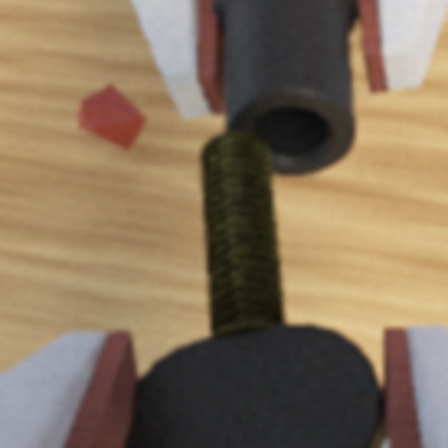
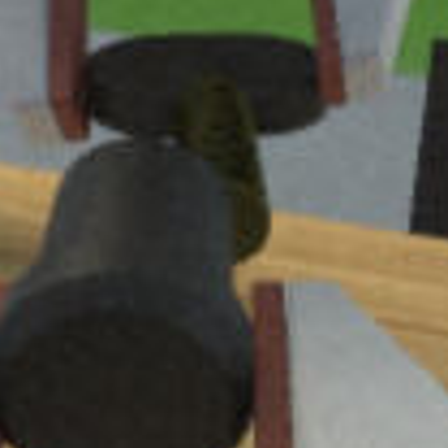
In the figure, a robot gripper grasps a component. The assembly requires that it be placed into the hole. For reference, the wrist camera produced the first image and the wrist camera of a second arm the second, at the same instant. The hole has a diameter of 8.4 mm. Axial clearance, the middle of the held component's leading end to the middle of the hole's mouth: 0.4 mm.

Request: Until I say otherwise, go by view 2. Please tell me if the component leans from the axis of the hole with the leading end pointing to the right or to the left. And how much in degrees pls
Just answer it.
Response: right, 3°
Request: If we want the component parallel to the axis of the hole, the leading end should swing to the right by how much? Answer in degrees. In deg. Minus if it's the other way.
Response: -3
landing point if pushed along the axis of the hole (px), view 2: (224,228)
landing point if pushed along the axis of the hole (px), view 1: (235,150)
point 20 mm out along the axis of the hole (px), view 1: (295,294)
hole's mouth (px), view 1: (290,137)
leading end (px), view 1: (235,152)
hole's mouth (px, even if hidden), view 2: (144,219)
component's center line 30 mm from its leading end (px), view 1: (253,397)
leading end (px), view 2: (224,226)
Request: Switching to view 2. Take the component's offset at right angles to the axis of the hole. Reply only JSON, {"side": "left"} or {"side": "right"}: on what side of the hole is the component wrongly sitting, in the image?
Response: {"side": "right"}
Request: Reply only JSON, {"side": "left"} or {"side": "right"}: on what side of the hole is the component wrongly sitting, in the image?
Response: {"side": "right"}
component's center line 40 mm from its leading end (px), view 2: (205,58)
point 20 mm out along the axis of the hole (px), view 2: (157,120)
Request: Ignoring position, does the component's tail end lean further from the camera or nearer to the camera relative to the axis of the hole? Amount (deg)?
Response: further, 1°
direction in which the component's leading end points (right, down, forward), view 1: [-0.13, -0.90, 0.43]
